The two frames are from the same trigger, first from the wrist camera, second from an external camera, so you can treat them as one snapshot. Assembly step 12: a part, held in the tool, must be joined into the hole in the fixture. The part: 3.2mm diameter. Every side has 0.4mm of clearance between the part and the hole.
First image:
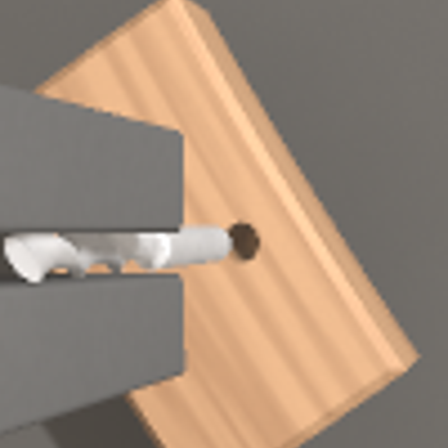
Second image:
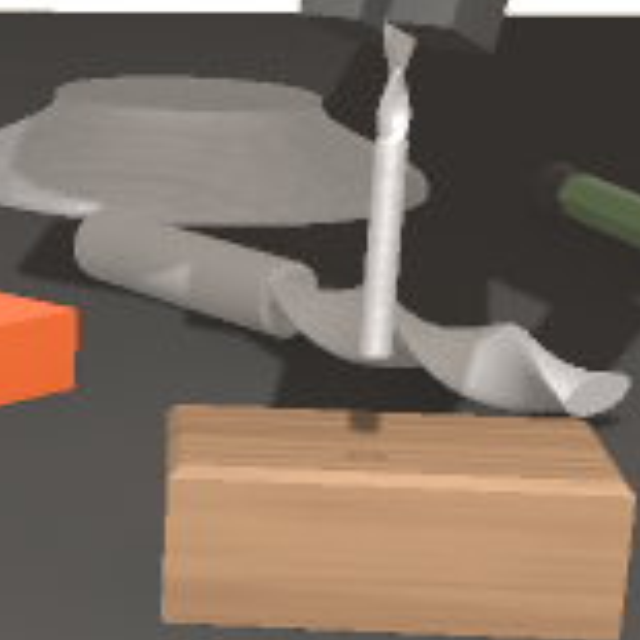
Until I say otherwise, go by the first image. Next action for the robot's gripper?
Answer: It's lined up and straight, so slide it straight in.
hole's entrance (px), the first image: x=241, y=242
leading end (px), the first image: x=215, y=244
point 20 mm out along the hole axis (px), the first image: x=191, y=245
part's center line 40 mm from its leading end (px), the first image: x=73, y=255
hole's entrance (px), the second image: x=365, y=456
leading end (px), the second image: x=374, y=357
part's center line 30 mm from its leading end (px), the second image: x=398, y=54
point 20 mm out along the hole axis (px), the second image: x=381, y=262
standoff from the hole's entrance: 10.3 mm
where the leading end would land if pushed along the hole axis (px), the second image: x=366, y=455
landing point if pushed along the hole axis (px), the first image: x=238, y=242
